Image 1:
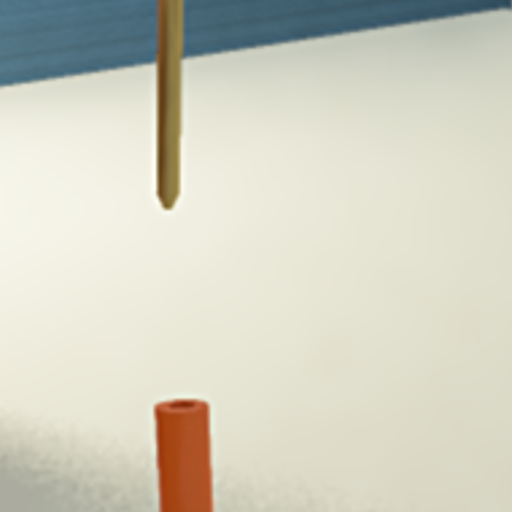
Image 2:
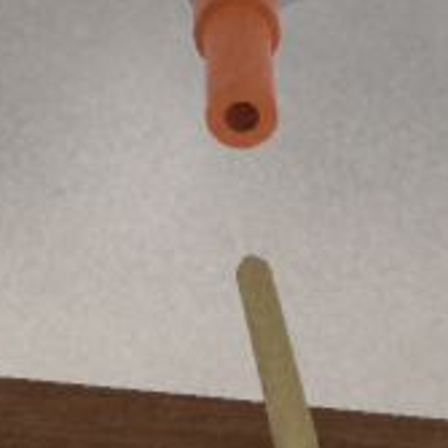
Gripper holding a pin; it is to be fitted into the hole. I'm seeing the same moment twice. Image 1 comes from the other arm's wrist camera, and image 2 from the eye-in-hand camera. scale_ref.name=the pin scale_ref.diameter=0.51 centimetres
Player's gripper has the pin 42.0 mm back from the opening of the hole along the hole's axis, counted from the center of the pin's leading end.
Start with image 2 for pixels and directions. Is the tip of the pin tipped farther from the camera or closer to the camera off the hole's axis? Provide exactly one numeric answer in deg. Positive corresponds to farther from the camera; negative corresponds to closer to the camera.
0
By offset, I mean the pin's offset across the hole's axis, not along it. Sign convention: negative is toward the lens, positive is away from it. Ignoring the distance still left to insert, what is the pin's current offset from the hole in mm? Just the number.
1.1
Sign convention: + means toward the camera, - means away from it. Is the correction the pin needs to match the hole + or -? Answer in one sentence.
The correction is +.
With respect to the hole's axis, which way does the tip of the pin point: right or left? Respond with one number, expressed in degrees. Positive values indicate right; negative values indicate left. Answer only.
-6
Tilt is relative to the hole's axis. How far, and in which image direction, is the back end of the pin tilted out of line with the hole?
6° to the right
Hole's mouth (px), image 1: [181, 405]
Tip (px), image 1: [167, 208]
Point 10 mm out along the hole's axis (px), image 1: [179, 360]
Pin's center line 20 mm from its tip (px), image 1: [169, 108]
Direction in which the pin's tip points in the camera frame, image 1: [-0.04, 0.92, 0.40]
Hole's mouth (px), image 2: [241, 117]
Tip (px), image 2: [250, 261]
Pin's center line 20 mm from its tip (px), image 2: [271, 343]
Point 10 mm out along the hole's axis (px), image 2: [243, 146]
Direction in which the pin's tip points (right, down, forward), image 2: [-0.21, -0.49, 0.84]
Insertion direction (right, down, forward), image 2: [-0.11, -0.51, 0.86]
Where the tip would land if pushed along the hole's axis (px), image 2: [242, 122]
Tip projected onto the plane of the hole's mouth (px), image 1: [177, 406]
